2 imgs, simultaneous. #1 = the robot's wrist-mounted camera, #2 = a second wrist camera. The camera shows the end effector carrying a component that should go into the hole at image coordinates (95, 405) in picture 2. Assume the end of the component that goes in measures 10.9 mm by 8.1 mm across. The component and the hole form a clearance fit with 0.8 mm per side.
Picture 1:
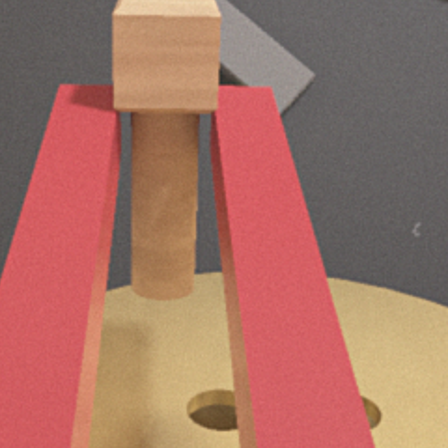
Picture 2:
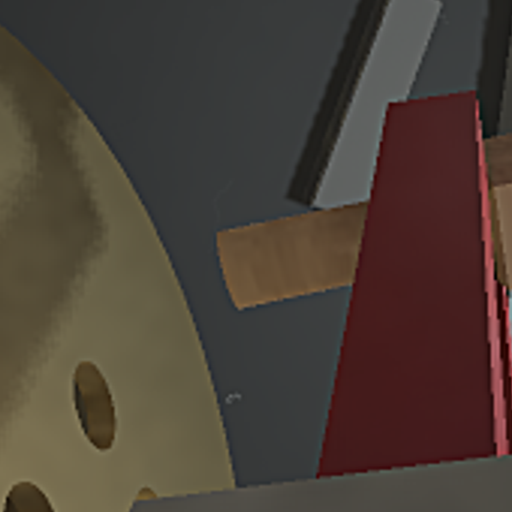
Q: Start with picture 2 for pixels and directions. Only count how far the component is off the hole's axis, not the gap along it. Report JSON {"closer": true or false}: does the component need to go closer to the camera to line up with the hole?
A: {"closer": true}
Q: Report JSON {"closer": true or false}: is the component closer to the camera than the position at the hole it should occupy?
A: {"closer": false}
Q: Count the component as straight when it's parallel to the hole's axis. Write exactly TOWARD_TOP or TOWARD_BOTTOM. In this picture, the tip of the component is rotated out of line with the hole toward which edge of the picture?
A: TOWARD_BOTTOM
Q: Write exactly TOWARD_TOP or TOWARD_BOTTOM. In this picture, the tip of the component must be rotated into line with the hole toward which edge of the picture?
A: TOWARD_TOP
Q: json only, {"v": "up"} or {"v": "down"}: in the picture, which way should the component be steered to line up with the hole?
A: {"v": "down"}
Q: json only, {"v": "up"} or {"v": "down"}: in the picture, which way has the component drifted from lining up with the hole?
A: {"v": "up"}
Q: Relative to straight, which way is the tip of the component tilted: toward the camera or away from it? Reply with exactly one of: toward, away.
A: toward
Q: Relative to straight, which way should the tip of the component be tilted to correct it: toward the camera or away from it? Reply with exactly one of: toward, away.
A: away
